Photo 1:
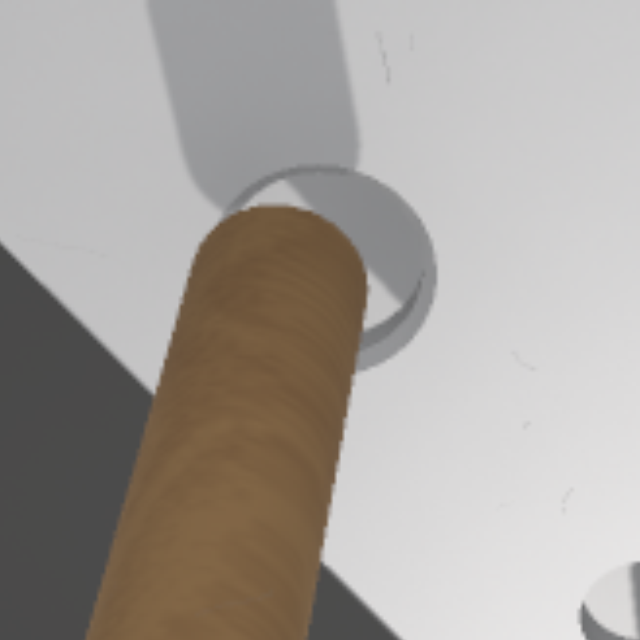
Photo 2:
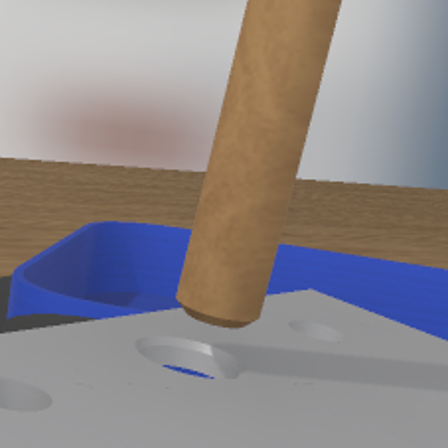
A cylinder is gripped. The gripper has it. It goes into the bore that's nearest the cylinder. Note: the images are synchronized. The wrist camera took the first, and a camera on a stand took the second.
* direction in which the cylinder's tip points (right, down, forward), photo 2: [-0.22, 0.95, 0.22]
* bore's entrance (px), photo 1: [321, 273]
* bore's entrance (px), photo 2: [191, 356]
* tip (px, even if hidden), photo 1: [281, 276]
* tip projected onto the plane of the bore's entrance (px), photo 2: [205, 354]
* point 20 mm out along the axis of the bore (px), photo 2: [219, 244]
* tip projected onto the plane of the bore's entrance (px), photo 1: [290, 237]
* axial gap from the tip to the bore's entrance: 0.68 cm
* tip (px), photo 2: [215, 317]
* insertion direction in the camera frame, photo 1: [0.15, -0.66, 0.73]
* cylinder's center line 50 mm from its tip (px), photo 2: [288, 26]

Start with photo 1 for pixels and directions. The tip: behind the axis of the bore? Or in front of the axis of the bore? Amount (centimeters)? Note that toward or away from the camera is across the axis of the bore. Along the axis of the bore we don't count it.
in front, 0.26 cm

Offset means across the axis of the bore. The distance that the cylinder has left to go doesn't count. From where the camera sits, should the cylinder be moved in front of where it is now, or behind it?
behind
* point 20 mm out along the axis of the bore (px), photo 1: [295, 393]
